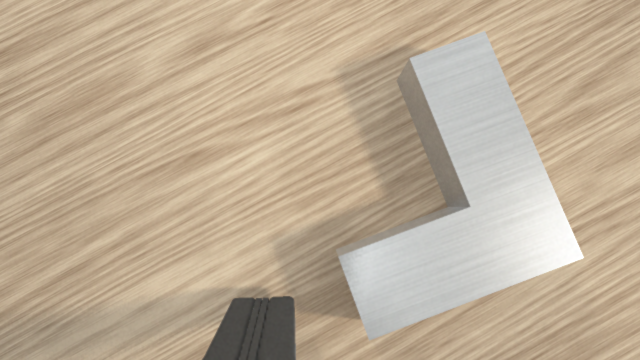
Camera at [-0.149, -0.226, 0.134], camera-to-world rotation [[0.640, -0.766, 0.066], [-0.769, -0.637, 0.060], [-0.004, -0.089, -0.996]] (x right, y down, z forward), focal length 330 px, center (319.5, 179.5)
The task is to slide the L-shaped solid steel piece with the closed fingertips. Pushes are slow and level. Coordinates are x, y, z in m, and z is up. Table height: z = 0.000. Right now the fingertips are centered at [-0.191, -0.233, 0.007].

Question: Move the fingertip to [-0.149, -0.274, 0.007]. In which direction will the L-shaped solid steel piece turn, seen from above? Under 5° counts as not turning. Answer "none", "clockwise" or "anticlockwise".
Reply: anticlockwise

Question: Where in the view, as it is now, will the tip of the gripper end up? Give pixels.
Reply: [420, 292]

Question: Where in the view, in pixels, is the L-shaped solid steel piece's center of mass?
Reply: [456, 197]
